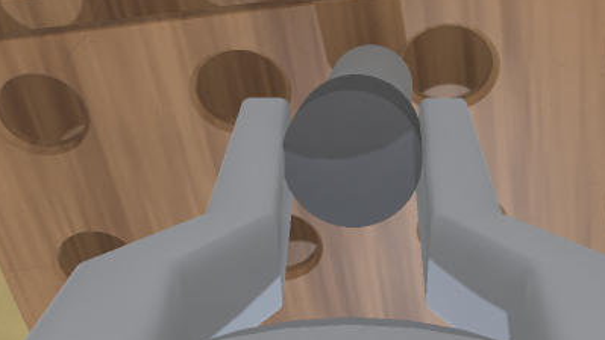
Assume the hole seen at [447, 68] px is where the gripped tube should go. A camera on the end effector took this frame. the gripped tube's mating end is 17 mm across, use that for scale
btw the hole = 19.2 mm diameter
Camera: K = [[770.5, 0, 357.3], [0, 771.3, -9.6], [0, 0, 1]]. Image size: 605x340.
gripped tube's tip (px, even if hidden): (371, 84)
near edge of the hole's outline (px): (444, 28)
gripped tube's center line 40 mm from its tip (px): (355, 142)
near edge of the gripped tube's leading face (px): (367, 48)
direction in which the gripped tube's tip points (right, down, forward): [0.08, -0.10, 0.99]
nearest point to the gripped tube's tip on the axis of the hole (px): (449, 78)
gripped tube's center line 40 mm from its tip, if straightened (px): (375, 222)
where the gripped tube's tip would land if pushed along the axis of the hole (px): (371, 74)
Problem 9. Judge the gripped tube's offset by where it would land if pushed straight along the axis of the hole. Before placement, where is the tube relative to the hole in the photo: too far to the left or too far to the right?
It's too far to the left.
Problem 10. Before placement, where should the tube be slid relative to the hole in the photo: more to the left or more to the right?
It should be slid more to the right.
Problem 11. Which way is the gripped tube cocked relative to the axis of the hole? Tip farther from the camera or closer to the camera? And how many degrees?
farther, 21 degrees
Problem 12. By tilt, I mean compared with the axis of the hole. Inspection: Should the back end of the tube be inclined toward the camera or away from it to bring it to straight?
The back end should be inclined 21° away from the camera.
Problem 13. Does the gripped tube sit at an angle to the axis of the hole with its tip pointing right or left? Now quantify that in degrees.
right, 2 degrees
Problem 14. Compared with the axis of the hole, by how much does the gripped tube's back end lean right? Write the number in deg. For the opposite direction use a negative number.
-2
